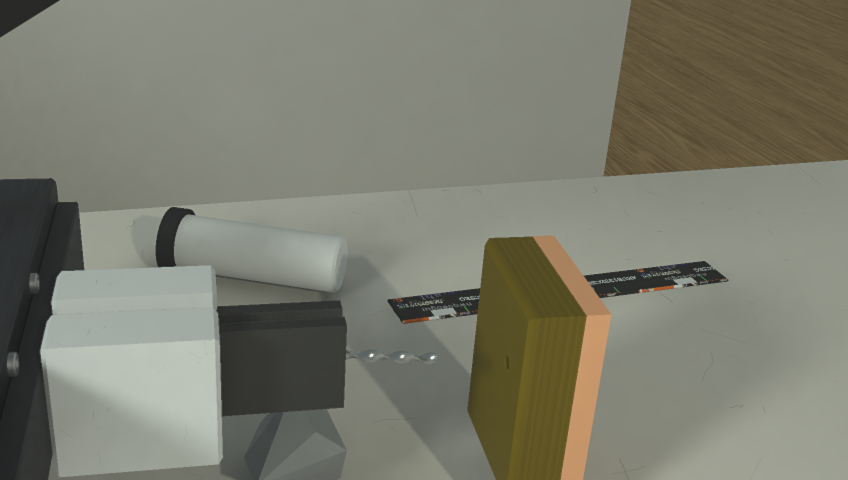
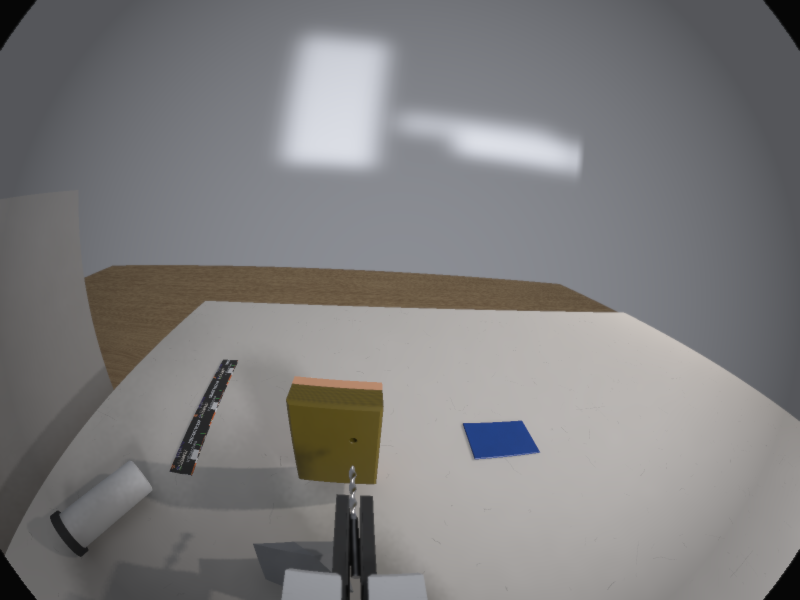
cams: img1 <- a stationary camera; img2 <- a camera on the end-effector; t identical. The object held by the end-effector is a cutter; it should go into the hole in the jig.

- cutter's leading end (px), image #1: (435, 358)
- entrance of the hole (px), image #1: (506, 362)
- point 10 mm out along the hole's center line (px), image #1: (468, 365)
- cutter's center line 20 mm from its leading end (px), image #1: (356, 355)
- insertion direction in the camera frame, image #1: [0.98, -0.03, 0.21]
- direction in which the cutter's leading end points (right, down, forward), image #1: [0.95, 0.08, 0.30]
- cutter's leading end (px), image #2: (352, 468)
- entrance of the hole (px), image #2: (353, 440)
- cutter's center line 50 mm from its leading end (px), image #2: (356, 577)
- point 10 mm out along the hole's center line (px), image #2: (352, 456)
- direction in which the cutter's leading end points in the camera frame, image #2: [-0.14, -0.19, 0.97]
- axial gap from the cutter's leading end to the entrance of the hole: 1.87 cm
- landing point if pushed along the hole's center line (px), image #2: (353, 436)
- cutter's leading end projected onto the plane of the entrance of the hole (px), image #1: (508, 354)

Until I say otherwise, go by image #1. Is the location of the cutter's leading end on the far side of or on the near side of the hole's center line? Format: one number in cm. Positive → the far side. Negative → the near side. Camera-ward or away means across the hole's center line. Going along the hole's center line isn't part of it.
-0.17

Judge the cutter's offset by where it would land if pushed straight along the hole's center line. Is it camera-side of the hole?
Yes.

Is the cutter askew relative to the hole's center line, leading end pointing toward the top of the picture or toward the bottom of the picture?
down

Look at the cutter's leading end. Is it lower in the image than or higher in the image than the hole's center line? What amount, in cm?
higher, 0.21 cm

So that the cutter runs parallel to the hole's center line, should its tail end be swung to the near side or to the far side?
far side
